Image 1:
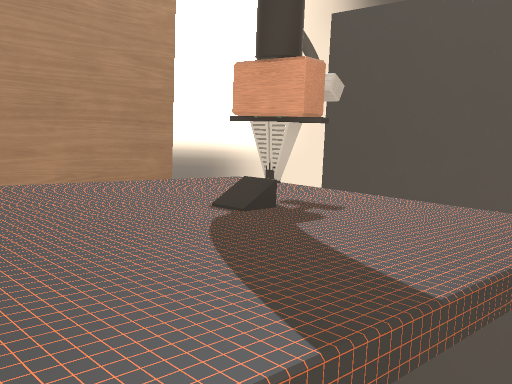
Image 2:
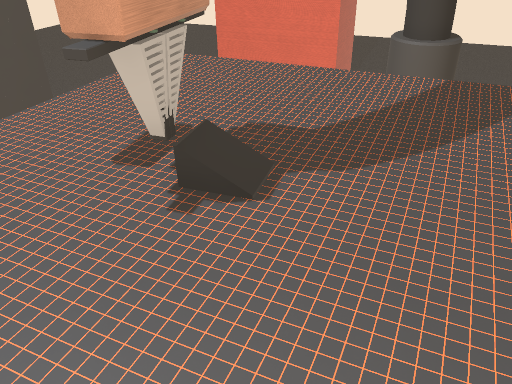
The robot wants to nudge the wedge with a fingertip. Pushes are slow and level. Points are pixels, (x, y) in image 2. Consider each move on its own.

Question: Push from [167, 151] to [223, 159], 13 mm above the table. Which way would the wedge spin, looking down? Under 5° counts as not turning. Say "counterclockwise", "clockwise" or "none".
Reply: none

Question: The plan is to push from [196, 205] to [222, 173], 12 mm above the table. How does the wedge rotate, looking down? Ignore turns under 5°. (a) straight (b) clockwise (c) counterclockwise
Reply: c

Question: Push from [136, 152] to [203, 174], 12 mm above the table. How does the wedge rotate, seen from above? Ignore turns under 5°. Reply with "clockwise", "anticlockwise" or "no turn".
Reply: anticlockwise

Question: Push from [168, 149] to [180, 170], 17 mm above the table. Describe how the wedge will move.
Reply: It slides, and turns counterclockwise by about 20° (seen from above).
